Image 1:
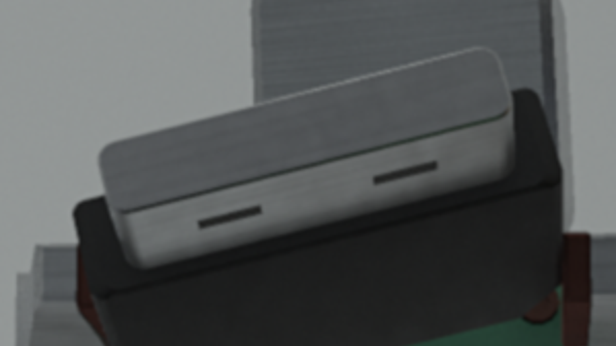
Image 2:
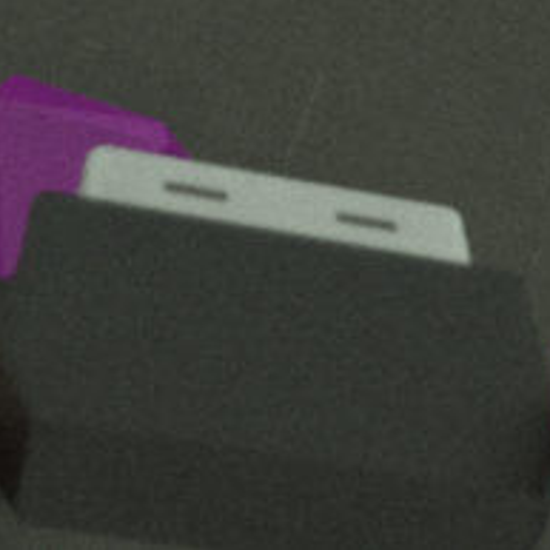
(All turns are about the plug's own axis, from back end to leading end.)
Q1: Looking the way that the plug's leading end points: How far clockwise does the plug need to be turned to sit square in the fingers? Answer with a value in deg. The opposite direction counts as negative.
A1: -15
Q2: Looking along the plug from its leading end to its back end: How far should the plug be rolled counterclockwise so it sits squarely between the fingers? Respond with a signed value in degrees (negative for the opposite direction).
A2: -15
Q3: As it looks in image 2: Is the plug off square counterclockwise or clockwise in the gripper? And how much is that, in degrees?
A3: Clockwise, 15 degrees
